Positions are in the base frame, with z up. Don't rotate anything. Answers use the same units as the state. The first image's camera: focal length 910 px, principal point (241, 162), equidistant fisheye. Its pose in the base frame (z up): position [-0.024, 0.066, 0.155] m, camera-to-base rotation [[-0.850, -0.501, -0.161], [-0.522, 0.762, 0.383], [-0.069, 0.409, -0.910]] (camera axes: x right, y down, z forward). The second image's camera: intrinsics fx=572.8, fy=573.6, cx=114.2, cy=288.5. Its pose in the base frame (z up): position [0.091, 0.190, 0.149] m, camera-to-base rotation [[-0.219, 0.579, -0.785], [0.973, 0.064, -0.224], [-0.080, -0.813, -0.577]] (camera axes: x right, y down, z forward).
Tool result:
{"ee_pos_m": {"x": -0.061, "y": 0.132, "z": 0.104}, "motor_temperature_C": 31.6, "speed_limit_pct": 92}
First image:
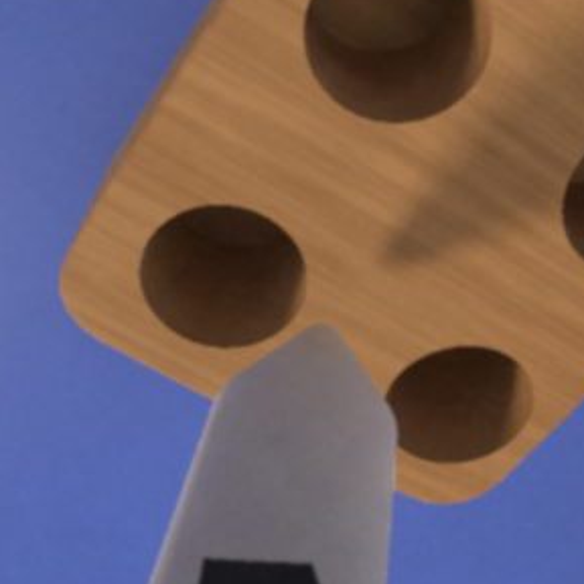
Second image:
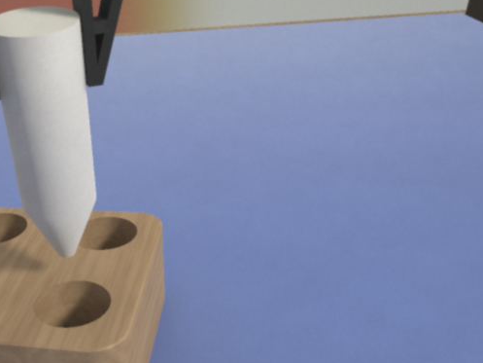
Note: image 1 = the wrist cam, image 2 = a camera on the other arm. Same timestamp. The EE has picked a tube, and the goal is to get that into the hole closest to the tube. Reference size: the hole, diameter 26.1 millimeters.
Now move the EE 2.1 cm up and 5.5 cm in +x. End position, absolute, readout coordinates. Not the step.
{"x": -0.006, "y": 0.132, "z": 0.125}
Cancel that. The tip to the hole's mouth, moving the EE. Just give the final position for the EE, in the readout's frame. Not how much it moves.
{"x": -0.046, "y": 0.137, "z": 0.094}
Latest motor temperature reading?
31.6 C
